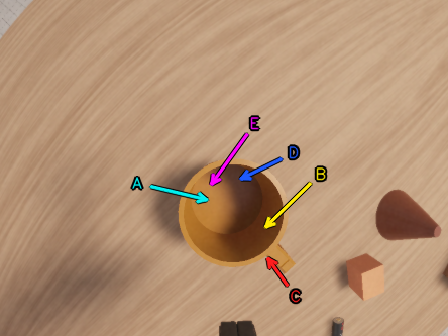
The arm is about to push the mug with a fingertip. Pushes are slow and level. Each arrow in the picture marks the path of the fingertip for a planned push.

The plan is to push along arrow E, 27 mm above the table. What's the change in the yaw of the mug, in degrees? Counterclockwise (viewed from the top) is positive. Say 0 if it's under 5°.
30
